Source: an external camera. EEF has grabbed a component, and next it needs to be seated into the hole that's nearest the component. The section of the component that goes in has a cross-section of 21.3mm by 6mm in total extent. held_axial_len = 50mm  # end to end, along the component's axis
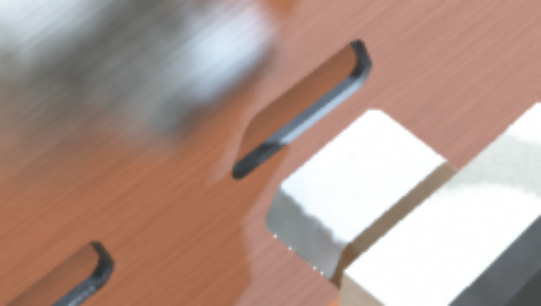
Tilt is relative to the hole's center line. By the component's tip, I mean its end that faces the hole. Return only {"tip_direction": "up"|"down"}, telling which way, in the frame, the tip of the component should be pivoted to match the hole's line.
{"tip_direction": "down"}
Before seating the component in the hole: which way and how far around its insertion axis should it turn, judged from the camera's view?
clockwise 4°
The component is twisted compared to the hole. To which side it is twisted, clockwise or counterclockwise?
Counterclockwise
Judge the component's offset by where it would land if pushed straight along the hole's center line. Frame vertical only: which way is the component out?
Toward the bottom
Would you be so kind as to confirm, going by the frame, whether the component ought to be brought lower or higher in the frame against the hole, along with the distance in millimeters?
Higher, 4.2 mm
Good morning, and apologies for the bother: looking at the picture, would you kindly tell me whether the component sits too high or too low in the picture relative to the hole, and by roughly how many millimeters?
Too low, by 4.2 mm
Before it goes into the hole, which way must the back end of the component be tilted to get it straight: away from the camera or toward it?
The back end must be tilted 4° toward the camera.
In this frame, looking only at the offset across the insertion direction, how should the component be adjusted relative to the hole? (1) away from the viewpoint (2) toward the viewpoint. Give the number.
1
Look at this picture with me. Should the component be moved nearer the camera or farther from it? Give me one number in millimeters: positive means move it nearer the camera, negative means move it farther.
-3.9 mm
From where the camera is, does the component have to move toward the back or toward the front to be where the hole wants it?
back
